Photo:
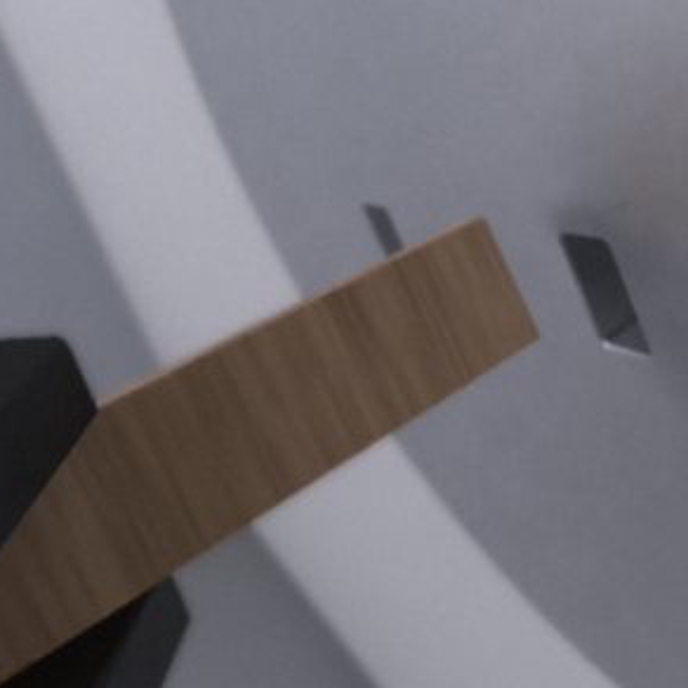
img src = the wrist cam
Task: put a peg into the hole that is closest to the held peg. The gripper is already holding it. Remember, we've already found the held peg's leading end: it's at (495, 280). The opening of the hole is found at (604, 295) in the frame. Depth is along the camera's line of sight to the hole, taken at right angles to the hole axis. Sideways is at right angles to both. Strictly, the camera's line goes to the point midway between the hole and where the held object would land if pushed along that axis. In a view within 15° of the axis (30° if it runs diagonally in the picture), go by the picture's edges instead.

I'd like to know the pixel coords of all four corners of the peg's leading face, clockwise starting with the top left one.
(451, 224), (484, 215), (541, 339), (505, 340)
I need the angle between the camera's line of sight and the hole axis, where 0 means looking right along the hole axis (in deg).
64
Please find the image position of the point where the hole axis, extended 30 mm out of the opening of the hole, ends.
(268, 539)
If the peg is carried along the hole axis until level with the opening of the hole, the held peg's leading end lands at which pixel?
(563, 236)
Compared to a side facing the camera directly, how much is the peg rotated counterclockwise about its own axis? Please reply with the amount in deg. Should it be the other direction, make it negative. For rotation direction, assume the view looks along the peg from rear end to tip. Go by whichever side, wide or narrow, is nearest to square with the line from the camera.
-8
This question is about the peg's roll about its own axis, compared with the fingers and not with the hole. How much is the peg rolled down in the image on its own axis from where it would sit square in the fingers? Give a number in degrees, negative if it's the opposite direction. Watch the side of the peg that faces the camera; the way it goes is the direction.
-29
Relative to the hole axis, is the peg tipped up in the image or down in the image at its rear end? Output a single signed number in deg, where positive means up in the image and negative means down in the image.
3
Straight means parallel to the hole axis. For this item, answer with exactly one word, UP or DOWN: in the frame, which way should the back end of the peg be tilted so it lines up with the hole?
DOWN
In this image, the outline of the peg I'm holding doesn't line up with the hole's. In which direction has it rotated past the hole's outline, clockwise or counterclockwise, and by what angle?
Counterclockwise, 12°.
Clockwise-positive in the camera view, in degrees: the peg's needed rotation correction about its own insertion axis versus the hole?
12°
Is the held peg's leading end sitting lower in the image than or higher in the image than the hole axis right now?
higher
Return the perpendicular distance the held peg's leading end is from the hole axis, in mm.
6.4
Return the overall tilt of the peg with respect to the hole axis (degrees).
3
